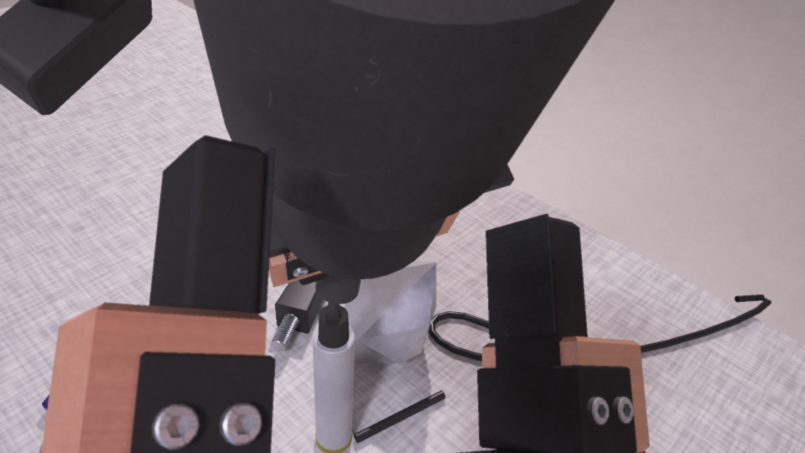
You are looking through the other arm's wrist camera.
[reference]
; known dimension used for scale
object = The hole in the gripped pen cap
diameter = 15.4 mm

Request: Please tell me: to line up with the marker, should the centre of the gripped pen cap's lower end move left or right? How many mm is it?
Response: 1.5 mm left

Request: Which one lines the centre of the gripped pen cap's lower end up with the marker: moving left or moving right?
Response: Left

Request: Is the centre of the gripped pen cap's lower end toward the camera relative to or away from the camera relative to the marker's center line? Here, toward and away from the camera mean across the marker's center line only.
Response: Toward

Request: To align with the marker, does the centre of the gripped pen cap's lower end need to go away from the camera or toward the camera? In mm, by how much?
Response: 2.9 mm away

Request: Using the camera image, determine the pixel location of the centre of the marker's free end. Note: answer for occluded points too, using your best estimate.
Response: [333, 299]

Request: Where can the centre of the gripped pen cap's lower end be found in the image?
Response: [337, 288]

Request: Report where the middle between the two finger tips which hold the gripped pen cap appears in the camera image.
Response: [347, 249]

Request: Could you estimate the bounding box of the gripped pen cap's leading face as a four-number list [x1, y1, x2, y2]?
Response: [315, 273, 358, 304]

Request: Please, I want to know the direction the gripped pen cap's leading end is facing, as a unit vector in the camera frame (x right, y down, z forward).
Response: [-0.18, 0.77, 0.62]

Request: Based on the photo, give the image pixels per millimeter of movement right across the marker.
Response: 2.2

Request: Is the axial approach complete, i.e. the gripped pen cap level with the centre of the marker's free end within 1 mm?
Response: No

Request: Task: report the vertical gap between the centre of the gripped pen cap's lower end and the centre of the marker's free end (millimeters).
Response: 10.1

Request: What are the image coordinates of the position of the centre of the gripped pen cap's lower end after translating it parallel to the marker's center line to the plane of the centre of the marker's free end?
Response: [337, 304]

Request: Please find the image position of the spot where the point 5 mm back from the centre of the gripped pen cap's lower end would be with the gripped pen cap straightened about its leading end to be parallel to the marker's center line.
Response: [337, 280]
